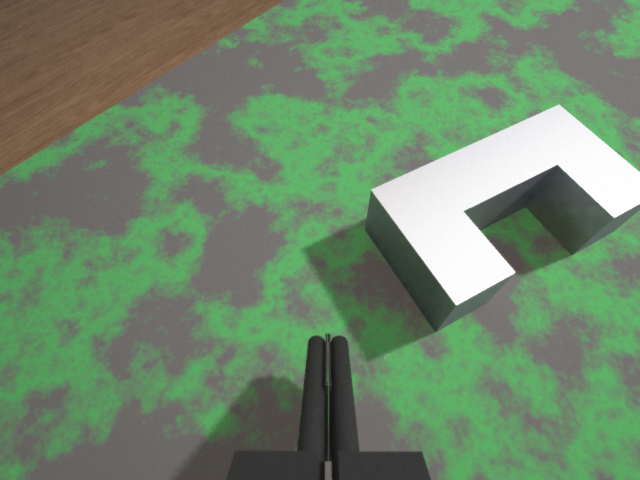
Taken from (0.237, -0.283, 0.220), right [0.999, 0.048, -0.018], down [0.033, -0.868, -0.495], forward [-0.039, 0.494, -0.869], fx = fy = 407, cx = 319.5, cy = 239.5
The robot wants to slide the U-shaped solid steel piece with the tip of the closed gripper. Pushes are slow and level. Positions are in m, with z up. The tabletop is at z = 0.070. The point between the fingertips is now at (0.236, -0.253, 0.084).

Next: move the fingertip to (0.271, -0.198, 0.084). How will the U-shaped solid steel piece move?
It slides, and turns clockwise by about 10° (seen from above).
